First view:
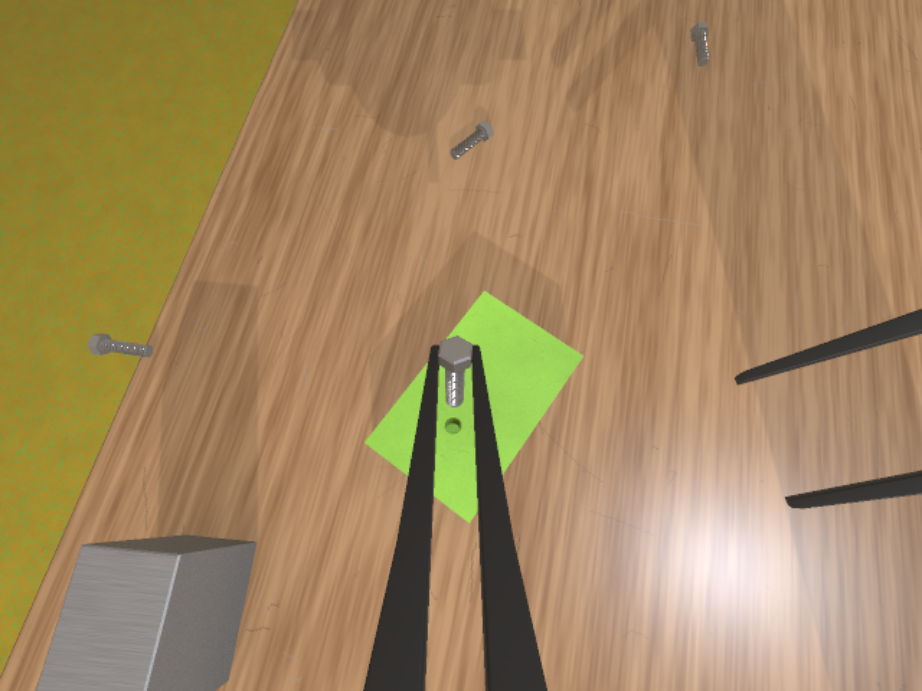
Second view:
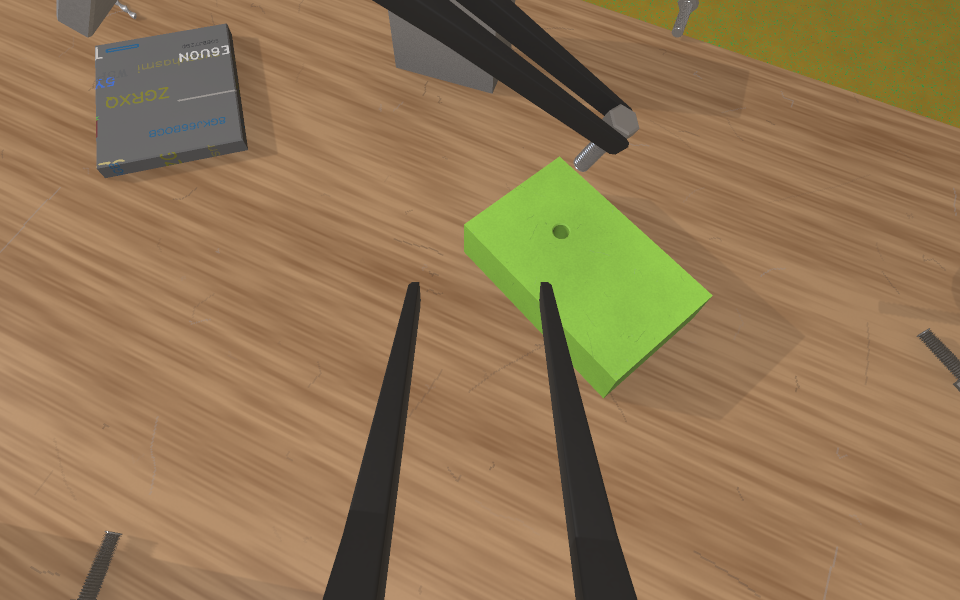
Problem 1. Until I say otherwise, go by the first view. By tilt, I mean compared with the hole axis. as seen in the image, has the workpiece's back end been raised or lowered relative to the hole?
it's been raised.
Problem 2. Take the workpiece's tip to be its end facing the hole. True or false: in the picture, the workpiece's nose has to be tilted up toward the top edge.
True
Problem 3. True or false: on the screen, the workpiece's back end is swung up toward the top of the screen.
True
